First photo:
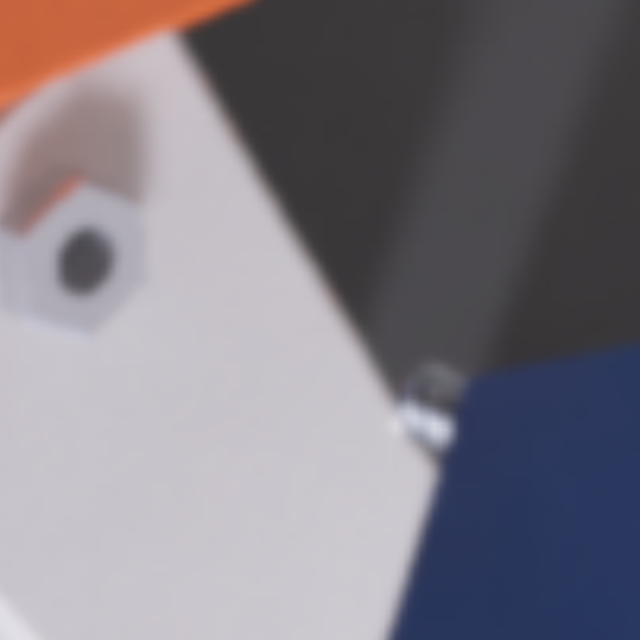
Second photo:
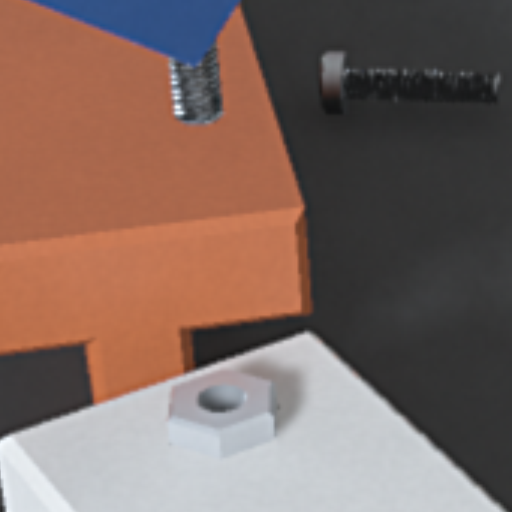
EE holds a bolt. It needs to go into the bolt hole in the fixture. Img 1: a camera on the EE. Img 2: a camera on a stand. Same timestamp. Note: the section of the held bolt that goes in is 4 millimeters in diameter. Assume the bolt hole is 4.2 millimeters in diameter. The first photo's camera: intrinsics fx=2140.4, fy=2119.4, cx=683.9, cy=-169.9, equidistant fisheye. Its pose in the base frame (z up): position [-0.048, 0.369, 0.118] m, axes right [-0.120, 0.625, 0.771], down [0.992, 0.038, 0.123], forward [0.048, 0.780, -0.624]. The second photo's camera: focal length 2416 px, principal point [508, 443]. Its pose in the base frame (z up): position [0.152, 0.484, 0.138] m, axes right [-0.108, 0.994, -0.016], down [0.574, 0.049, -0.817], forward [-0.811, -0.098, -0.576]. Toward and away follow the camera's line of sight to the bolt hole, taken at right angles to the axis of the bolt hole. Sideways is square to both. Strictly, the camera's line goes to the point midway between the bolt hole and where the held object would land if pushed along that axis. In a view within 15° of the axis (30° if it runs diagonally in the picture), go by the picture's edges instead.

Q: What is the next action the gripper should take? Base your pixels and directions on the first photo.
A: It's lined up and straight, so slide it straight in.
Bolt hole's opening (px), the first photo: [86, 261]
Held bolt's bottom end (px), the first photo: [421, 402]
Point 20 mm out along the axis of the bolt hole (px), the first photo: [318, 367]
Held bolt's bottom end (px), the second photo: [199, 114]
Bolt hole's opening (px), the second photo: [221, 398]
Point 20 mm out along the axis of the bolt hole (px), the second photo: [200, 192]
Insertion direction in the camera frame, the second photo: [0.02, 0.82, 0.58]
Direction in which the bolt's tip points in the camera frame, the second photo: [0.01, 0.81, 0.58]
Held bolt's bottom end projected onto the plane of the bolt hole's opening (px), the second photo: [227, 396]
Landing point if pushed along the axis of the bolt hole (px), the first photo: [92, 256]
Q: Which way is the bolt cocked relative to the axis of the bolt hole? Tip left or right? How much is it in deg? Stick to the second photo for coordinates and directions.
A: 0.2 degrees left
